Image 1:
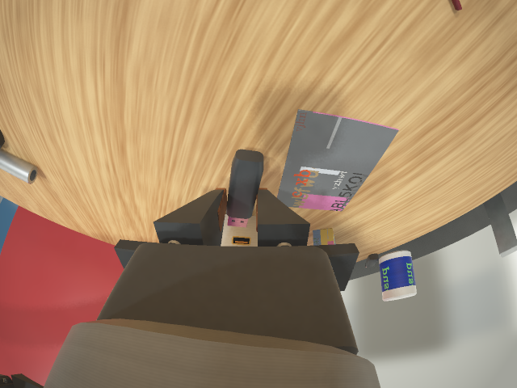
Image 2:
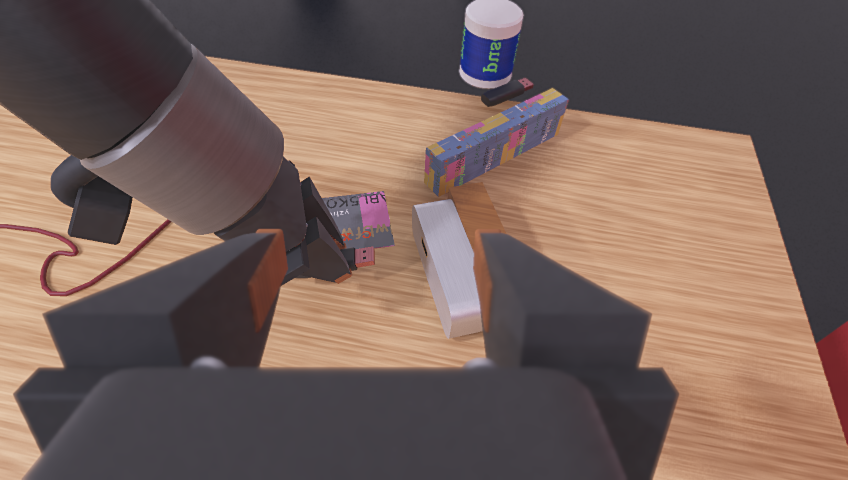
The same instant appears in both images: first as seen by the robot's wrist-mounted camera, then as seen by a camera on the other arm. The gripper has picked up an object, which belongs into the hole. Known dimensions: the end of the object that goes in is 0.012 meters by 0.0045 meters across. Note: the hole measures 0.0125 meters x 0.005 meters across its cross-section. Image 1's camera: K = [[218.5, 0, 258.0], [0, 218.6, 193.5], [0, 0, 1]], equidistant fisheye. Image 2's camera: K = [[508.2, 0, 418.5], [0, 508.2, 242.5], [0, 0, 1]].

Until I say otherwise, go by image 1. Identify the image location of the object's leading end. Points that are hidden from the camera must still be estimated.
[236, 223]

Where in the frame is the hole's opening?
[241, 240]

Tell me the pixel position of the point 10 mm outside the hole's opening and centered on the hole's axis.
[240, 235]

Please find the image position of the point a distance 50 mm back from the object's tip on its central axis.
[248, 160]

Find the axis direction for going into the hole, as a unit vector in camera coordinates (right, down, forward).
[0.01, 0.54, 0.84]

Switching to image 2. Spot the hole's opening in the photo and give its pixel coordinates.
[424, 247]

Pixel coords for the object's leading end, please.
[374, 255]

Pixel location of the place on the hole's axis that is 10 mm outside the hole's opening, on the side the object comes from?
[409, 250]

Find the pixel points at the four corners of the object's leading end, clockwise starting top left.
[373, 246], [374, 250], [375, 264], [373, 260]

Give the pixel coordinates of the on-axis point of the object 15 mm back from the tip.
[351, 259]

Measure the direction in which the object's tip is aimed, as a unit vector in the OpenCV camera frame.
[0.98, -0.16, -0.09]

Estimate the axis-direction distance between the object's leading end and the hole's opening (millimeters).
33.4 mm

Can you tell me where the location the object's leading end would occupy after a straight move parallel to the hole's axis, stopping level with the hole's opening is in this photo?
[424, 246]

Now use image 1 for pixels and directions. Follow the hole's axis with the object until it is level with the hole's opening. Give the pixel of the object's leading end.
[241, 242]

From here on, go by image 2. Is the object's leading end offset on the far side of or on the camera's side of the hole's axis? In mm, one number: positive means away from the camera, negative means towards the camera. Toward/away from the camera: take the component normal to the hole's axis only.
-1.1

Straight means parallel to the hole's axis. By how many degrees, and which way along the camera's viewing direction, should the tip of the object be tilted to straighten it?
15° away from the camera

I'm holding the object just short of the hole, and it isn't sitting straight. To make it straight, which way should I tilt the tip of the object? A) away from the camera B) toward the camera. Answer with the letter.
A

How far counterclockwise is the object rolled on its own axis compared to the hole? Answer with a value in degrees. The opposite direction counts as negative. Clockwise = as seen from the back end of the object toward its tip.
4

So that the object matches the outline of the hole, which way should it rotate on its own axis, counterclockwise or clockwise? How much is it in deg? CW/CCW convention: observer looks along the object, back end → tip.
Clockwise, 4°

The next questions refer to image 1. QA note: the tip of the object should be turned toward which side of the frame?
Right
